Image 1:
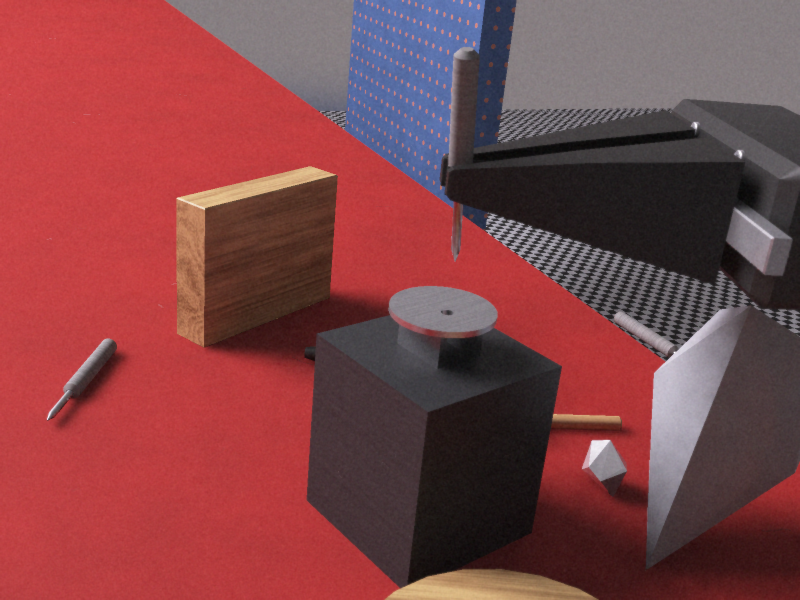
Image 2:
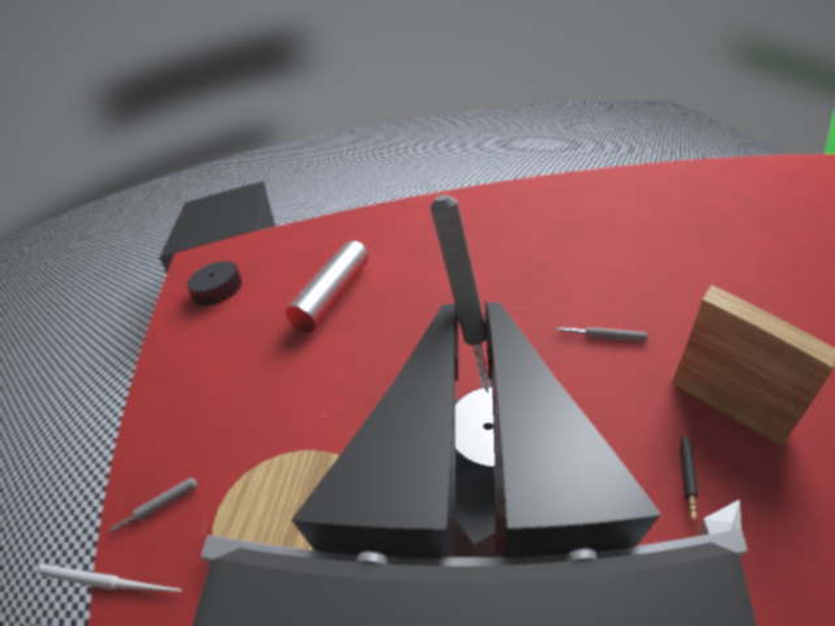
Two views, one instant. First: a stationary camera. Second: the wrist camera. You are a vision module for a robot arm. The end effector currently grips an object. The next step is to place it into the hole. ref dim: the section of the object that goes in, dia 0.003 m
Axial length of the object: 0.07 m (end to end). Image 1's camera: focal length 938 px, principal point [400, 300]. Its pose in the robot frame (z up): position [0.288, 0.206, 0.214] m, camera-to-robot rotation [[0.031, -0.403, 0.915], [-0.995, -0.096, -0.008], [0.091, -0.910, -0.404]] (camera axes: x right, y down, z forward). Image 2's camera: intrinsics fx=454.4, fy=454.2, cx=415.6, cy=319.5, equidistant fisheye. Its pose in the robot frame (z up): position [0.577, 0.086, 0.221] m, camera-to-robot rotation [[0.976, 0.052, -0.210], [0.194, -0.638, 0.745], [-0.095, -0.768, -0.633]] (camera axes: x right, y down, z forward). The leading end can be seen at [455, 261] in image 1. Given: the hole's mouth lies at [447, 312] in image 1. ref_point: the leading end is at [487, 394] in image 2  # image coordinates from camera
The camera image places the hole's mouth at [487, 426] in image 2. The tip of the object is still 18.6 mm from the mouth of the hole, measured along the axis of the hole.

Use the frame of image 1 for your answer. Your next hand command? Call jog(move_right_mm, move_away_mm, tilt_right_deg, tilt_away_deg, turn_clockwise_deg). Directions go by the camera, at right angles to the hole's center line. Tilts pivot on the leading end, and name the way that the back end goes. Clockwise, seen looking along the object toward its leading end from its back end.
jog(-0.5, 0.3, 3, 10, 0)
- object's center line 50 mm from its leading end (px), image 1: [463, 115]
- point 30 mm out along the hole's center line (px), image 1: [457, 227]
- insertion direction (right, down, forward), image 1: [-0.09, 0.91, 0.40]
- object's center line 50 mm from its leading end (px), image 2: [458, 264]
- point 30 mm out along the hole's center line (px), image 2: [489, 370]
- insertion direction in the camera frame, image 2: [0.09, 0.77, 0.63]
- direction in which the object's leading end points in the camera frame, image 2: [0.25, 0.81, 0.53]
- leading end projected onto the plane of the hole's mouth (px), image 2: [486, 427]
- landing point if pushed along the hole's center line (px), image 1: [448, 313]
